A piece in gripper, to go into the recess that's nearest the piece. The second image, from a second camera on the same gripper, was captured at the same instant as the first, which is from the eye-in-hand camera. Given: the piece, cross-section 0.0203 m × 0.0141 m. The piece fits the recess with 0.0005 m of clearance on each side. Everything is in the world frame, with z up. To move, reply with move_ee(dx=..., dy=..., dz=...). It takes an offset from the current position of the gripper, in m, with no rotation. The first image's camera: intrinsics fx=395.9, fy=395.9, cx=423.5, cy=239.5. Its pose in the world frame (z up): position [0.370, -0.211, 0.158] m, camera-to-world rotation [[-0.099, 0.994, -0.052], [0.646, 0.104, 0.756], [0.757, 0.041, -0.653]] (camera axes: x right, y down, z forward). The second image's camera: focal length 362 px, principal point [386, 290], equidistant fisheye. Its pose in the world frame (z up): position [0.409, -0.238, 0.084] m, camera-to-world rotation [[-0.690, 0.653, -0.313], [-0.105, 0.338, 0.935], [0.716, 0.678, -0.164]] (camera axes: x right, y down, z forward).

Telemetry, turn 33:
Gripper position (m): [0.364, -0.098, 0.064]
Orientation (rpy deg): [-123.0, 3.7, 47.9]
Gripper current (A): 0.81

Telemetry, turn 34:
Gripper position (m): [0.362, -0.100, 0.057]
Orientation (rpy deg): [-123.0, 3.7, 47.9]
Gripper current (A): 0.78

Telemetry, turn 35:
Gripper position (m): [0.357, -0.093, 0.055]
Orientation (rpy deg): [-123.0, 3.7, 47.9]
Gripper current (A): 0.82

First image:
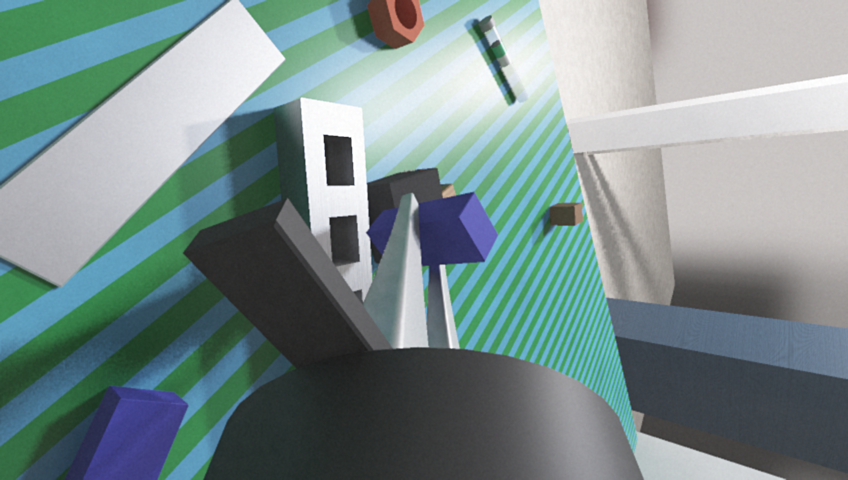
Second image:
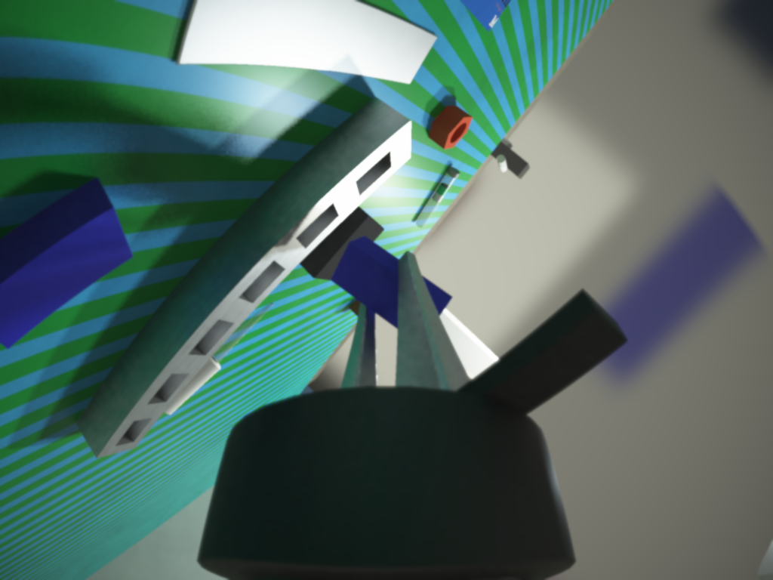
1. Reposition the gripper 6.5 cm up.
move_ee(dx=0.000, dy=0.000, dz=0.065)
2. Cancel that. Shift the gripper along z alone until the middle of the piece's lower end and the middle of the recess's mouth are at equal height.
move_ee(dx=0.000, dy=0.000, dz=-0.016)
